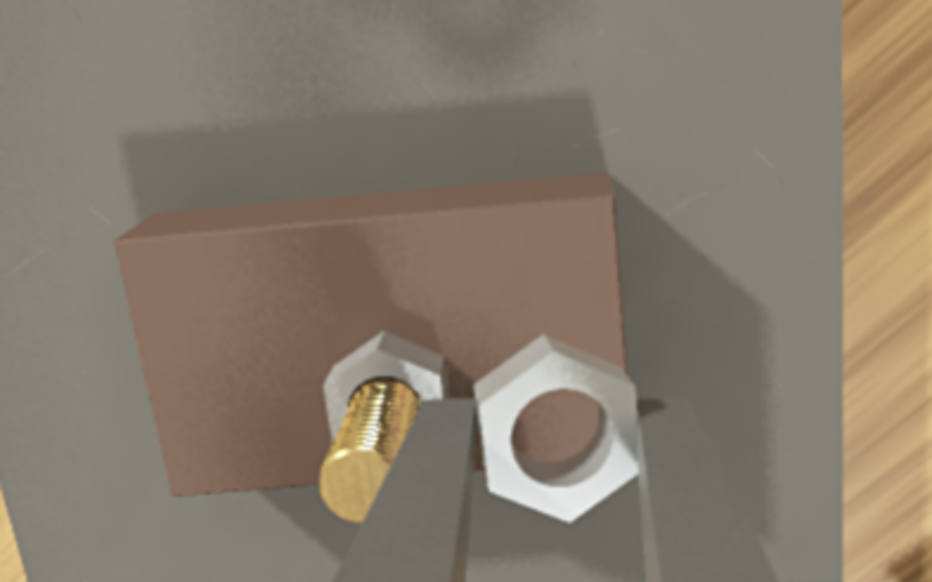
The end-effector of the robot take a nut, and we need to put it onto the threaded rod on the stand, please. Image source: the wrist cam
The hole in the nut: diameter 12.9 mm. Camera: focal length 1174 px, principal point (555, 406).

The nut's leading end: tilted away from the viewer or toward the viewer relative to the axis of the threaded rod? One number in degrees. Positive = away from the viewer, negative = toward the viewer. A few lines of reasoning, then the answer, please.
Leading end at (551, 415)
10 mm back along its center line: (561, 438)
If it were straight, that would be at (551, 445)
The difference has a component of 8.6 px toward the viewer
At about 7.5 px/mm, that's 8.6 / 7.5 = 1.1 mm
Its tail end leans asin(1.1 / 10) = 6° that way, so its leading end points away from the viewer
=> +6

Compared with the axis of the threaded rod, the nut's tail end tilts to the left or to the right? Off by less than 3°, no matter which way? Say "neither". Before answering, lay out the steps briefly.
Leading end at (551, 415)
10 mm back along its center line: (561, 438)
If it were straight, that would be at (551, 445)
The difference has a component of 8.8 px to the right
At about 8.05 px/mm, that's 8.8 / 8.05 = 1.1 mm
Its tail end leans asin(1.1 / 10) = 6° that way, so its leading end points to the left
=> right

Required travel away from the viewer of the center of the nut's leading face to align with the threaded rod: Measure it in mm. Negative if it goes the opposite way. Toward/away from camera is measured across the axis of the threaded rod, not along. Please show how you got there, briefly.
Leading end at (551, 415), threaded rod at (359, 486)
Gap along the axis ≈ 8.5 mm
Pushed straight on, it lands at (550, 393)
Its miss has a component of 127.1 px toward the viewer
Scale that way ≈ 6.55 px/mm
Offset = 127.1 / 6.55 = 19.4 mm
=> +19.4

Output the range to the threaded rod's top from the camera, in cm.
17.0 cm

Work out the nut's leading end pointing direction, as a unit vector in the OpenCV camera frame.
[-0.14, -0.27, 0.95]
